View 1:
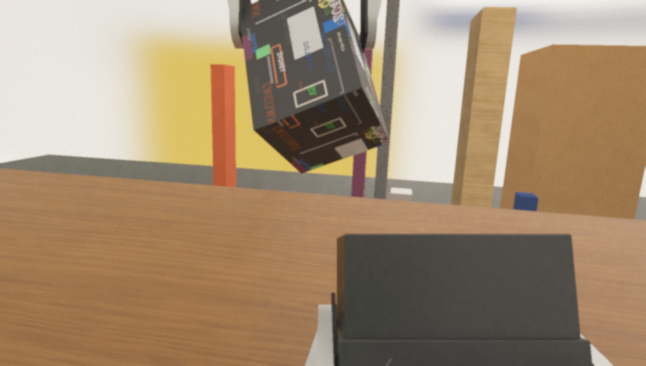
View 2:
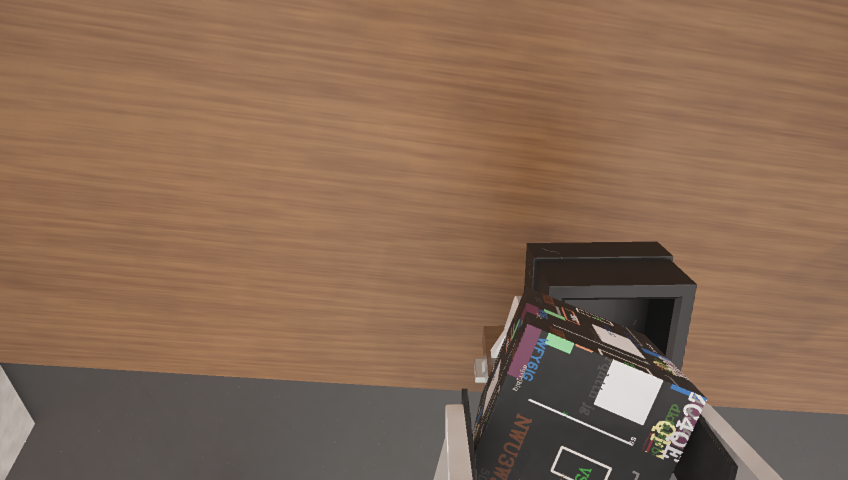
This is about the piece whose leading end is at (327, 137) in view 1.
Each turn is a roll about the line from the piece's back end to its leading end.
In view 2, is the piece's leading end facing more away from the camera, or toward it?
Away

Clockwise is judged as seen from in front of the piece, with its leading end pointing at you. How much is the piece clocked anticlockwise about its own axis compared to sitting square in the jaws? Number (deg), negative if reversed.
22

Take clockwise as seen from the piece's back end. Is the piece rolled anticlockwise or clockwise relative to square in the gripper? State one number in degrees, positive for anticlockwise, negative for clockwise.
-22
